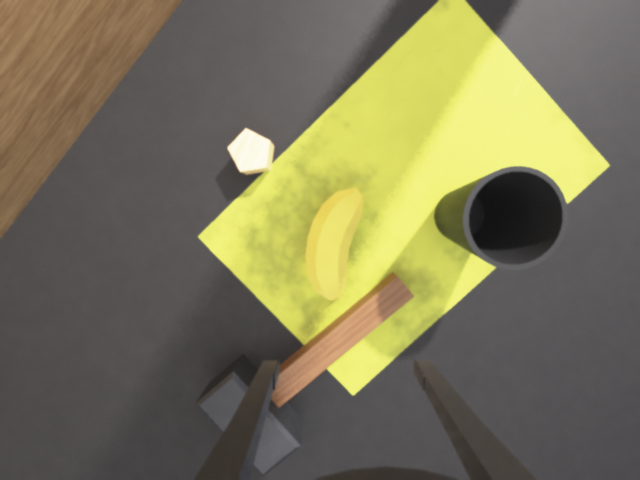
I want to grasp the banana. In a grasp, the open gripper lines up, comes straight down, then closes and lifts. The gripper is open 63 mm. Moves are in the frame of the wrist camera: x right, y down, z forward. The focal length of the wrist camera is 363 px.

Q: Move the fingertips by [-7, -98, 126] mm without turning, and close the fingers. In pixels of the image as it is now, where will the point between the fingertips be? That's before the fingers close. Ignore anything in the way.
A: [326, 193]

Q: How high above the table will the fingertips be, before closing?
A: 18 mm

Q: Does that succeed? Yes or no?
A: No
